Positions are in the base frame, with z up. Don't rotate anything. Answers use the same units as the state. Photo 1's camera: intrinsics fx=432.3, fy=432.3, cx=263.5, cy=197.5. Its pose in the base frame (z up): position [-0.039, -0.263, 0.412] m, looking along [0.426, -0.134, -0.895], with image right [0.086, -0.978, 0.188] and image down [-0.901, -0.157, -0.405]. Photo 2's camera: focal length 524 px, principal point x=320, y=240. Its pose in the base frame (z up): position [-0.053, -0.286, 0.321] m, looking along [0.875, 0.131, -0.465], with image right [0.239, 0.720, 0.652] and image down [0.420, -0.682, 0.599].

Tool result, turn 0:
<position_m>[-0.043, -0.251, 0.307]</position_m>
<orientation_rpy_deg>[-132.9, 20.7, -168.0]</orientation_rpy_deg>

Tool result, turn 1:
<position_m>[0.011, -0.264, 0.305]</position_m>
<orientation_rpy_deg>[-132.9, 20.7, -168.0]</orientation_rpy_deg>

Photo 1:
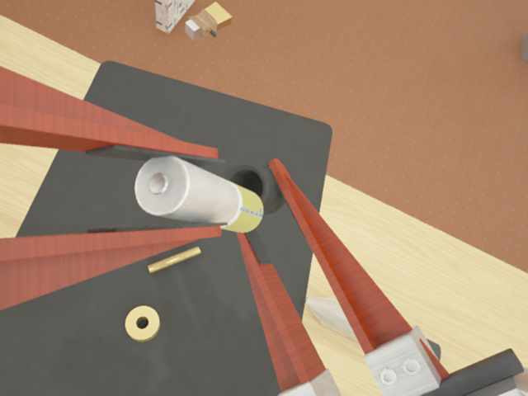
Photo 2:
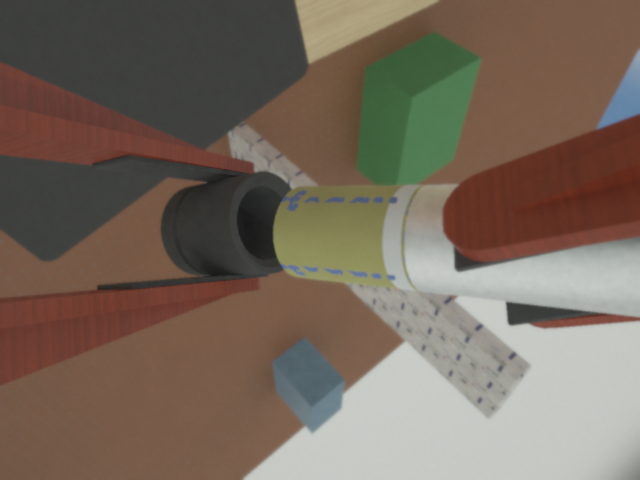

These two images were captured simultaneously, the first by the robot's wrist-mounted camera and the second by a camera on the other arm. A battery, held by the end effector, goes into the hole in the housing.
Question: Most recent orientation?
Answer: [-132.9, 20.7, -168.0]
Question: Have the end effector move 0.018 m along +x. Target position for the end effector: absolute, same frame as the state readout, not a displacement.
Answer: [0.029, -0.264, 0.305]
